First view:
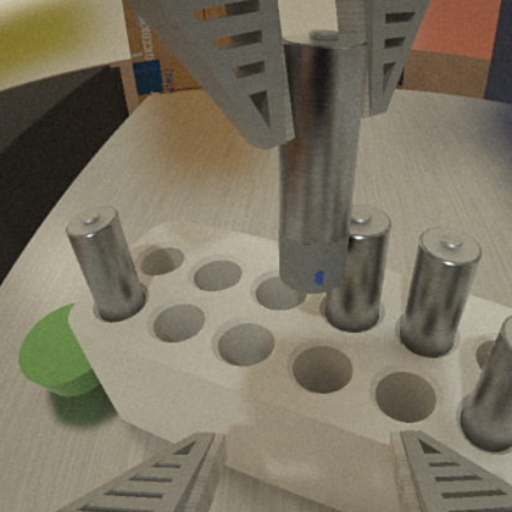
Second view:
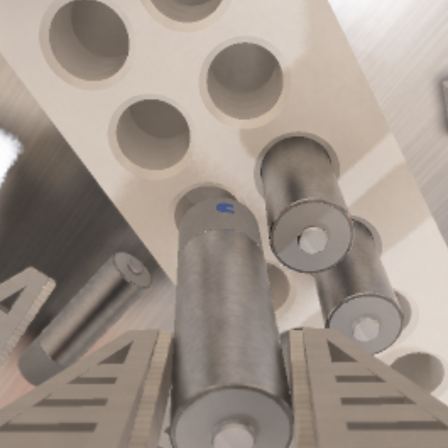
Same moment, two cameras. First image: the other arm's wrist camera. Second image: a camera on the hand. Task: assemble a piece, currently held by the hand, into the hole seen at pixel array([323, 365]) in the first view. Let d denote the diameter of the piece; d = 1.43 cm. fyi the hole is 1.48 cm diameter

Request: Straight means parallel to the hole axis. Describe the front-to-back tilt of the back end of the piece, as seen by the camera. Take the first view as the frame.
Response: Leaning away from the camera
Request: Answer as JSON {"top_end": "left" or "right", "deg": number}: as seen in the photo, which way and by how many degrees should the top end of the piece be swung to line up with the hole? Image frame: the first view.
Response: {"top_end": "left", "deg": 2}
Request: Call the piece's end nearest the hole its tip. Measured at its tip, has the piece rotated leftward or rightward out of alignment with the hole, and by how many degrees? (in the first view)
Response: Leftward, 2°
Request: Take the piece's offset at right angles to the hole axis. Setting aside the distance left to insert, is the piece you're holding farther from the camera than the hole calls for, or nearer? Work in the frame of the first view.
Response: Farther
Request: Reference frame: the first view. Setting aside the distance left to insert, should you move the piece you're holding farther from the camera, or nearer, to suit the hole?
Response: Nearer
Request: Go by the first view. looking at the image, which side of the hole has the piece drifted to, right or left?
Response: left
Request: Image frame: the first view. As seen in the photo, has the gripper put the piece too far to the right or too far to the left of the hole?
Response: It has put it too far to the left.
